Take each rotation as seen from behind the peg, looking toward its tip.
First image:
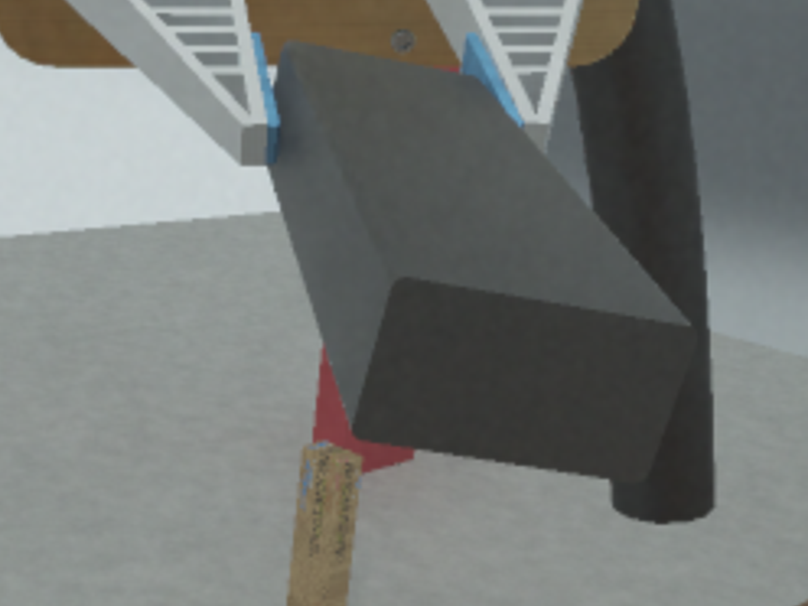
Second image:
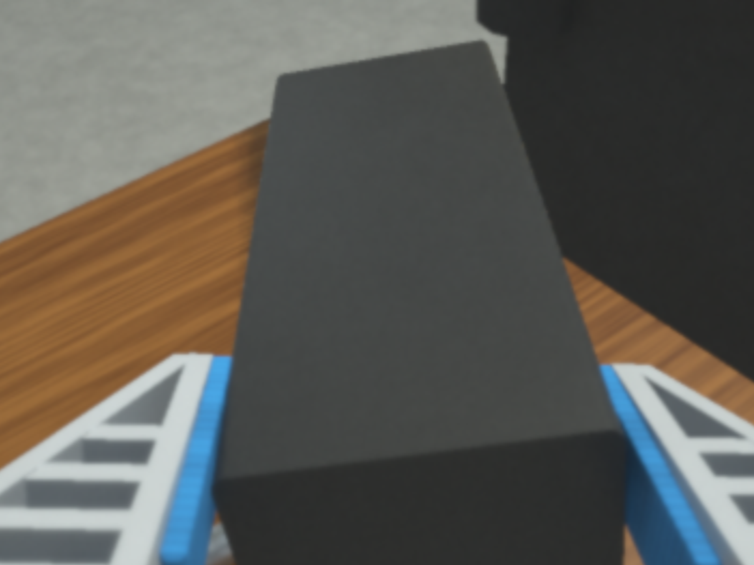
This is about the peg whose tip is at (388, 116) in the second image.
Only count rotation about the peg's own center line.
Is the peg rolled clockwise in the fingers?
No
